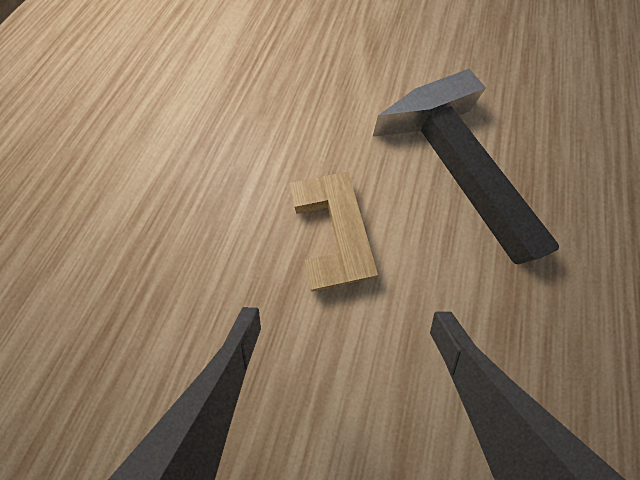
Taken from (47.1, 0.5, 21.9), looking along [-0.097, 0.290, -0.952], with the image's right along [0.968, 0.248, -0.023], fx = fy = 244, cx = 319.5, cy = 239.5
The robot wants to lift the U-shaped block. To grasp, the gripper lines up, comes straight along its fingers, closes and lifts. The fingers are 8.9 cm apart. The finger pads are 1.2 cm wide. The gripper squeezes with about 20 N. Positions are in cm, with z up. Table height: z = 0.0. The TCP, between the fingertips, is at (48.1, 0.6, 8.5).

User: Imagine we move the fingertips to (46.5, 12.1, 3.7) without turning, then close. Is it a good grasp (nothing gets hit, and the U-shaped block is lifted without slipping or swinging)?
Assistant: No

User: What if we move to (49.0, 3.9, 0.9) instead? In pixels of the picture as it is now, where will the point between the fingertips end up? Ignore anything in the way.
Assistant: (357, 282)

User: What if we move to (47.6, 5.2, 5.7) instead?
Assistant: (348, 250)

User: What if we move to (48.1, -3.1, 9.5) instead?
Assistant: (328, 406)

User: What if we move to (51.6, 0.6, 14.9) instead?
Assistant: (498, 359)
